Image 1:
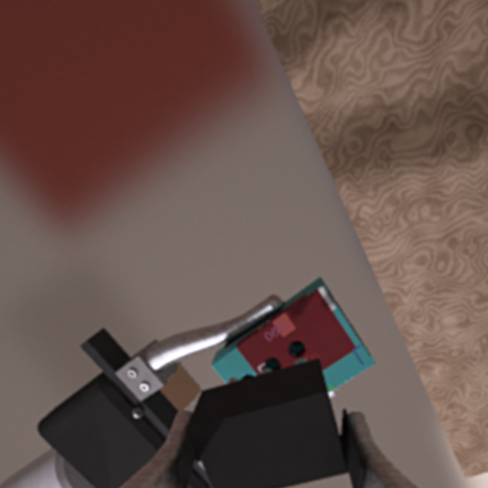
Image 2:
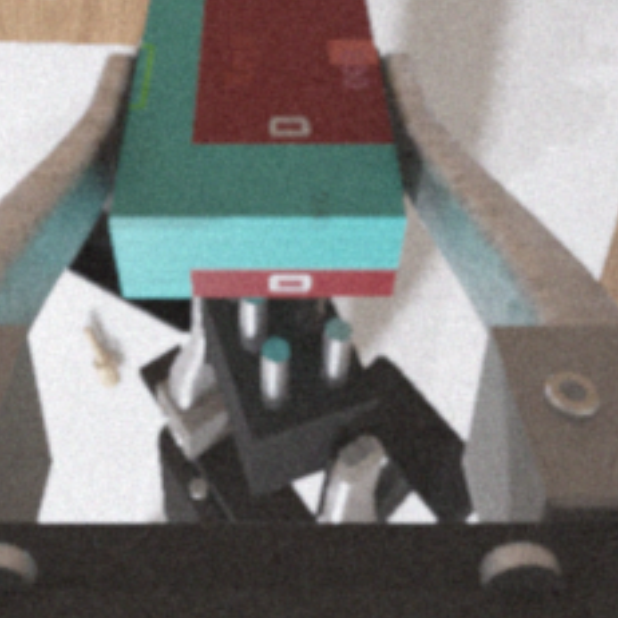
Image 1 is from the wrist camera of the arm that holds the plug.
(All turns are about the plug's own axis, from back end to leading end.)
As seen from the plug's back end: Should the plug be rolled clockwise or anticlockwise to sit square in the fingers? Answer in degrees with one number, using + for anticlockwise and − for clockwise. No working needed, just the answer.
-17.2
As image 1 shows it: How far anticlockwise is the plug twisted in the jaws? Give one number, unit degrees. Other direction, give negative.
17.2
